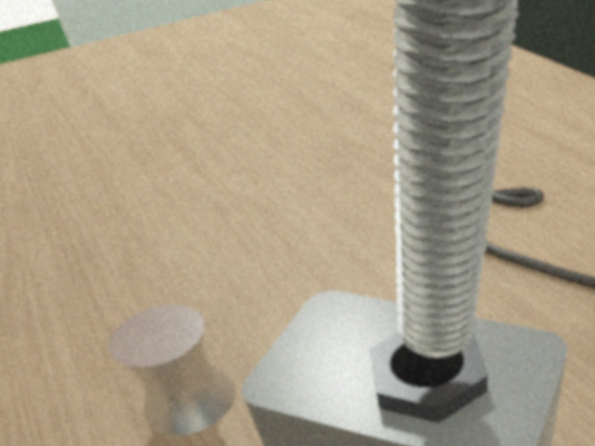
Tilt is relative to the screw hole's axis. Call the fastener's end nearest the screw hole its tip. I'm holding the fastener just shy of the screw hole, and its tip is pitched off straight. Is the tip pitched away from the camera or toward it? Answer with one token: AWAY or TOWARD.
AWAY
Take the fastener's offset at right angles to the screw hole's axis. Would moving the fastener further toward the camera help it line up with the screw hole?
No
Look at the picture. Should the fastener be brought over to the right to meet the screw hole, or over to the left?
left
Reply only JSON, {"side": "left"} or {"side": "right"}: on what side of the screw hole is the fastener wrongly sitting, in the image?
{"side": "right"}
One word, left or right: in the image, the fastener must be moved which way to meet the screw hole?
left
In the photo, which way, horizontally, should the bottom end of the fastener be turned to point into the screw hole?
Right
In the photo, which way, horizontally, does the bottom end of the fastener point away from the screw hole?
Left
